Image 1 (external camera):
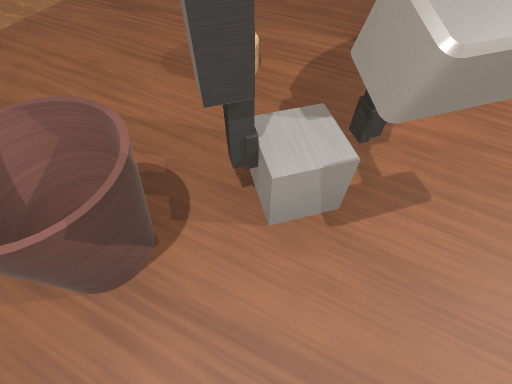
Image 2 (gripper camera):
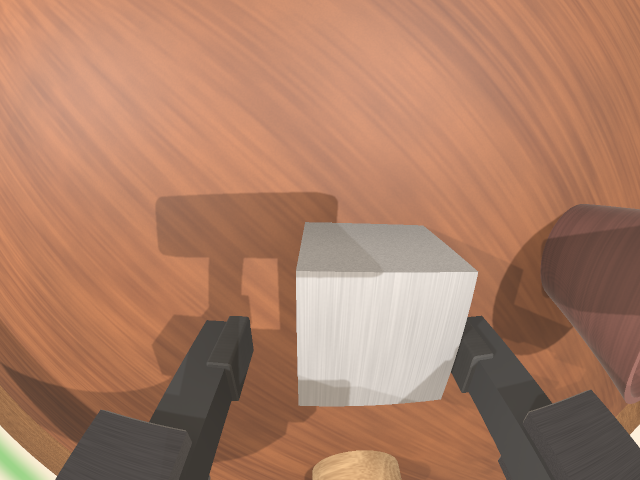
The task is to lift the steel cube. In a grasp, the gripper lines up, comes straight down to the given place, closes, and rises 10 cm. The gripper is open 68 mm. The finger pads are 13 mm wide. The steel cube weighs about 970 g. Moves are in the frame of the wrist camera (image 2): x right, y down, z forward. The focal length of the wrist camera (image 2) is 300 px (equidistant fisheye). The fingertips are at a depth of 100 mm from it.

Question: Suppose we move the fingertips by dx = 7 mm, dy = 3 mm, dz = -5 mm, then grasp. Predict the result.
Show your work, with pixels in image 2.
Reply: Open fingertips: (270, 347) and (463, 340)
Their height above the table: 39 mm
Way in: clear.
The fingers overlap it by 11 mm from their tips.
Width at the pads: 50 mm
Once gripped, the pads press on it head-on.
Weight: about 970 g
Center of mass: (370, 307), 7 mm horizontally from the middle of where it's gripped
The pads can hold that.
Answer: It's held firmly, and lifts cleanly.
